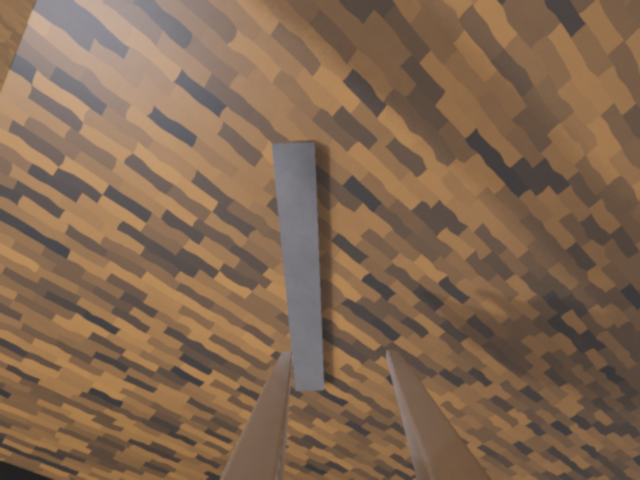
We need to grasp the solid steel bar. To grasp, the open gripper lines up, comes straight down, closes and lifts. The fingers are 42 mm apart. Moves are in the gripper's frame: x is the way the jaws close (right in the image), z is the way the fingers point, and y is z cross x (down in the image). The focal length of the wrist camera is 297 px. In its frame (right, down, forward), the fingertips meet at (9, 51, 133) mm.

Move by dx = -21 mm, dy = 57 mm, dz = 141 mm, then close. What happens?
It's held firmly, and lifts cleanly.

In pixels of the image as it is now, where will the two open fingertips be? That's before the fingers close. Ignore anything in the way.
(283, 287) and (327, 286)

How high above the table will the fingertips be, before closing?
5 mm
